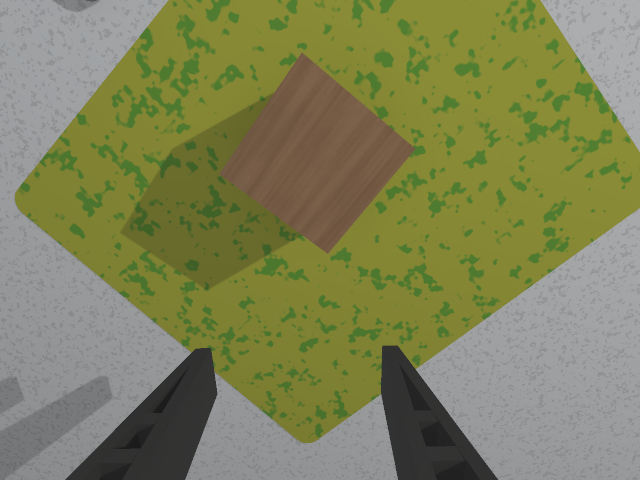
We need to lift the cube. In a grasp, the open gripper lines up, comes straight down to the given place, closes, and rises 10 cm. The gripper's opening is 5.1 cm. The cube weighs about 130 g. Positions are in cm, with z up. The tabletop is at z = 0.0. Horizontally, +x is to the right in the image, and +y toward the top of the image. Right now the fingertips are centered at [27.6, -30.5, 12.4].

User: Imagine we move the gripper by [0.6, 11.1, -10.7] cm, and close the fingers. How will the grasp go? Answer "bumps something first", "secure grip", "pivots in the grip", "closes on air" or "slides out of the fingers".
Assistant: closes on air

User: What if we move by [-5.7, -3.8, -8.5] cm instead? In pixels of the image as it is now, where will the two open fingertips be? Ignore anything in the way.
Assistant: [165, 328] and [254, 326]

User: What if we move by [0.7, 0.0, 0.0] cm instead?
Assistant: [238, 371] and [405, 369]

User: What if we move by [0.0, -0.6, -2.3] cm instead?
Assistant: [234, 342] and [371, 340]

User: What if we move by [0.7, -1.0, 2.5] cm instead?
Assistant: [217, 473] and [424, 471]
